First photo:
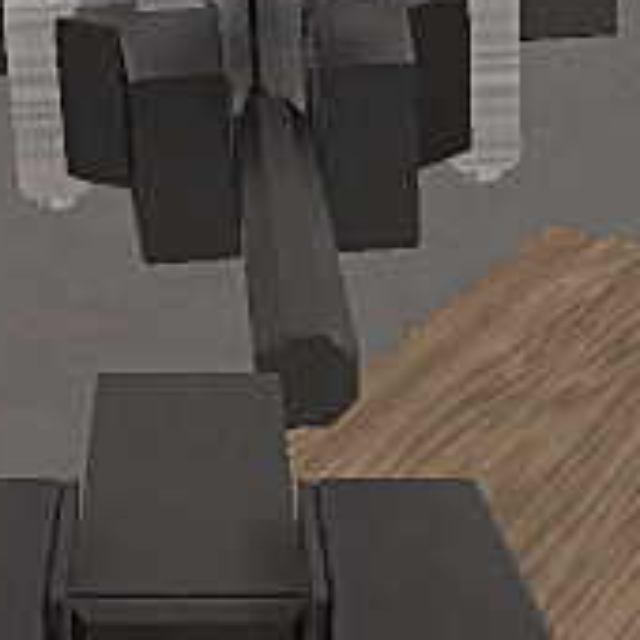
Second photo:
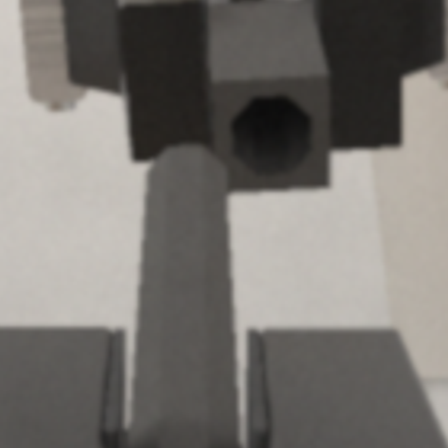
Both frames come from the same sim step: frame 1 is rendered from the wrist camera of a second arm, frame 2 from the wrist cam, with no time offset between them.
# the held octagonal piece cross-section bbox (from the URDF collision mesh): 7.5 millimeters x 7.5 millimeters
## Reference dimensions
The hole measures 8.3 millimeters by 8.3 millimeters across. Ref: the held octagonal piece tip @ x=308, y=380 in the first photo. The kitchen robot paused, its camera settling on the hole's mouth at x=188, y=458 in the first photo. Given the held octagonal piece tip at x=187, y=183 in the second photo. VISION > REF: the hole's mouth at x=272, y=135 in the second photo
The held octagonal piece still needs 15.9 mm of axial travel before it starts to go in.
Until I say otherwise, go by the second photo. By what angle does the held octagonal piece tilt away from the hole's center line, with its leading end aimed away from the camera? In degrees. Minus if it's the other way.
0
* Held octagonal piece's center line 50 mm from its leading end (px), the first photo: x=282, y=209
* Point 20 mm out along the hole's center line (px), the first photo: x=188, y=365
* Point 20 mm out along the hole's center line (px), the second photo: x=280, y=193
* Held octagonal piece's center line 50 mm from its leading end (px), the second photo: x=186, y=384
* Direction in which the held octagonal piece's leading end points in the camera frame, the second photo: [-0.02, -0.44, 0.90]
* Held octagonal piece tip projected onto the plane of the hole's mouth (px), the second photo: x=187, y=138
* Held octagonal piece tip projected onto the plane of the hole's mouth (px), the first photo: x=319, y=456
